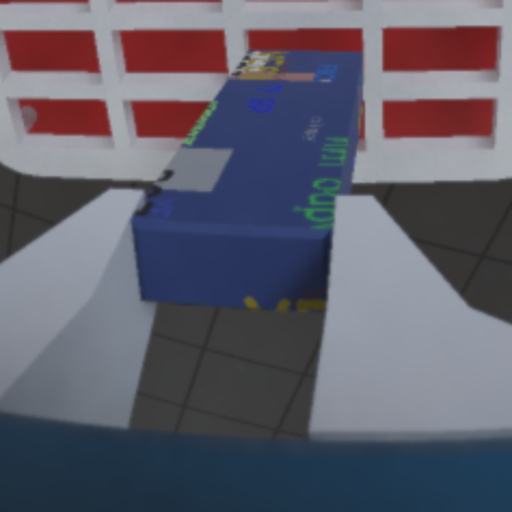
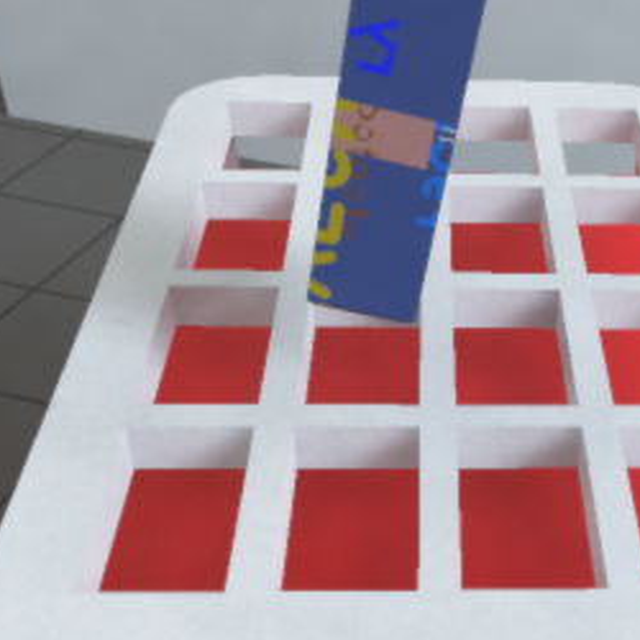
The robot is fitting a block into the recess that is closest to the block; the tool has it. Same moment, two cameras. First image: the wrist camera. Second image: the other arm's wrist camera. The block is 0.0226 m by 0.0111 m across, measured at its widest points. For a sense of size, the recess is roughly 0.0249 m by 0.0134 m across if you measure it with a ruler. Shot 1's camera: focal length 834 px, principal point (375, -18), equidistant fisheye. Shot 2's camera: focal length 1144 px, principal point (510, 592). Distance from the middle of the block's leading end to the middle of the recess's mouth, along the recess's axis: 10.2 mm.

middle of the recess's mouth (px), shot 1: (304, 57)
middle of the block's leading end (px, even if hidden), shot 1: (306, 76)
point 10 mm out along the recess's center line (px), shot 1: (300, 80)
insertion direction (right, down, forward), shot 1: [0.00, -0.37, 0.93]
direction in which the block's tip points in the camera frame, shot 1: [0.03, -0.17, 0.98]
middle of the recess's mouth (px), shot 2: (362, 342)
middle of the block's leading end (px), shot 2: (365, 267)
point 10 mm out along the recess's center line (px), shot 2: (357, 262)
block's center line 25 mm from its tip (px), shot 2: (408, 26)
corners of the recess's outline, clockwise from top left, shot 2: (311, 286), (420, 287), (420, 405), (294, 404)
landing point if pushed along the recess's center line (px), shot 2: (369, 348)
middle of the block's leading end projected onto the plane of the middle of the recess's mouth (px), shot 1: (309, 53)
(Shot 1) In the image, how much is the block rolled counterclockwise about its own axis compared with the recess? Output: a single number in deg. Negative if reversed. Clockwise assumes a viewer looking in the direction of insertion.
-1
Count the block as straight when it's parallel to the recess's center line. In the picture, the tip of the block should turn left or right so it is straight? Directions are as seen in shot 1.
left
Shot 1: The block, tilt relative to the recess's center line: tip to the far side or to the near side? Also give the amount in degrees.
far side, 12°
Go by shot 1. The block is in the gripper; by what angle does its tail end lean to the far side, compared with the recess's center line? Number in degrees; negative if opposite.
-12
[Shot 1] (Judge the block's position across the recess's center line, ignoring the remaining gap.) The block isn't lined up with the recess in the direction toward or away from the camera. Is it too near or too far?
Too near
